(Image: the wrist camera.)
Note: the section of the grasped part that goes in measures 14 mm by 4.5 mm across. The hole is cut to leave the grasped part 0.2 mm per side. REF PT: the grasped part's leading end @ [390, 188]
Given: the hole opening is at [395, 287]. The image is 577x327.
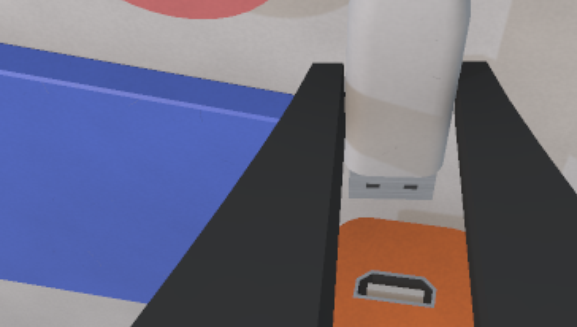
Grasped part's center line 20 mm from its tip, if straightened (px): [392, 116]

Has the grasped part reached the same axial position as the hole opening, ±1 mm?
No

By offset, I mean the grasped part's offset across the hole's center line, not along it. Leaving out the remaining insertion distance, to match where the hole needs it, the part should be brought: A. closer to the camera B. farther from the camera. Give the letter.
A

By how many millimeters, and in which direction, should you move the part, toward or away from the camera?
1.4 mm toward the camera

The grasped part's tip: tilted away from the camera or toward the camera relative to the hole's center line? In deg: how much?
1 degree away
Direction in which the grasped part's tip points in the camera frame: [-0.09, 0.57, 0.82]

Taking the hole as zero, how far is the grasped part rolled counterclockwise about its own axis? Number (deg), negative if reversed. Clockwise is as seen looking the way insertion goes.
+8

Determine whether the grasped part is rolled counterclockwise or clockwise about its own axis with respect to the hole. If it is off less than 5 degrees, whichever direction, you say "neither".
Counterclockwise
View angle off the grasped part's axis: 32 degrees
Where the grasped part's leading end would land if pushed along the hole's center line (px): [387, 281]
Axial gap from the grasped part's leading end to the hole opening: 3.32 cm
